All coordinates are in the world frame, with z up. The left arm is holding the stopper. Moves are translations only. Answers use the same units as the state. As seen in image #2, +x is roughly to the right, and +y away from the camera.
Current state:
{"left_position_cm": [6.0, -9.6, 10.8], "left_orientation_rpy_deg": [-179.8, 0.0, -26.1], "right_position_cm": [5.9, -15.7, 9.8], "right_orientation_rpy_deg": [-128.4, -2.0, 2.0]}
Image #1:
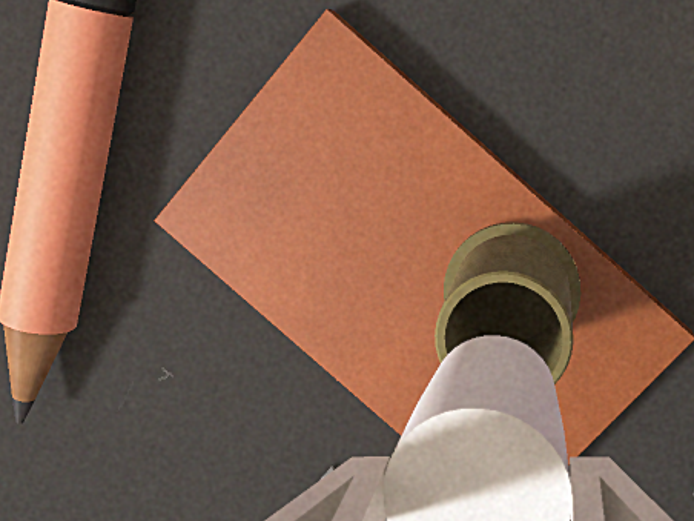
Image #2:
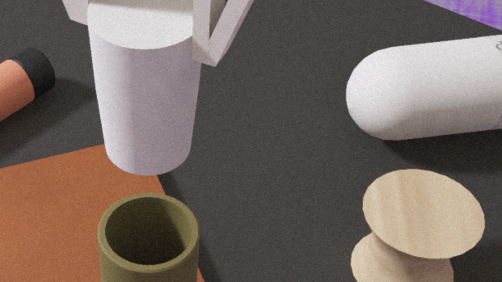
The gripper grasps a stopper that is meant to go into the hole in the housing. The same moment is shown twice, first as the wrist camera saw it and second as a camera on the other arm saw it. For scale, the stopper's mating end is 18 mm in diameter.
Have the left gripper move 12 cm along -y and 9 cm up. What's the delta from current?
[0.0, -12.0, 9.0]
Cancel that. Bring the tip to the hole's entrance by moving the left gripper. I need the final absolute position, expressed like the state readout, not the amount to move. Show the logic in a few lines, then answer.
Now at [6.0, -9.6, 10.8]
Move by [0.0, 0.0, -2.6]
x: 6.0 + 0.0 = 6.0
y: -9.6 + 0.0 = -9.6
z: 10.8 - 2.6 = 8.2
Answer: [6.0, -9.6, 8.2]
